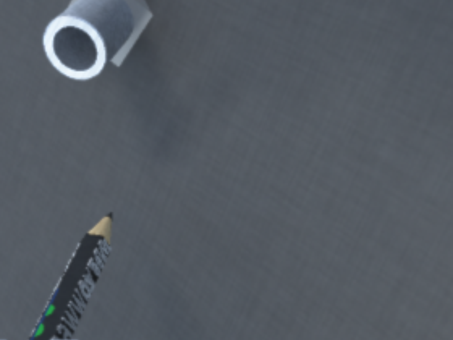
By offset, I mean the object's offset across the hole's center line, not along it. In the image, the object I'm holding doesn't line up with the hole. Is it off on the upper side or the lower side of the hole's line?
lower
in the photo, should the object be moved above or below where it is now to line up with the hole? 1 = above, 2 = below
1
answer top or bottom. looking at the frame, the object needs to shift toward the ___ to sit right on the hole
top
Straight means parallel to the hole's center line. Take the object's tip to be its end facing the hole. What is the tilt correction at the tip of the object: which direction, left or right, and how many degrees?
Right, 2°
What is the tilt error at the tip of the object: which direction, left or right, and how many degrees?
Left, 2°
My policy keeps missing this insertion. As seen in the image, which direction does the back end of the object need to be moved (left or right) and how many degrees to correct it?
Left, 2 degrees
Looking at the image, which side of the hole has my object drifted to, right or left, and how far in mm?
Right, 4.3 mm
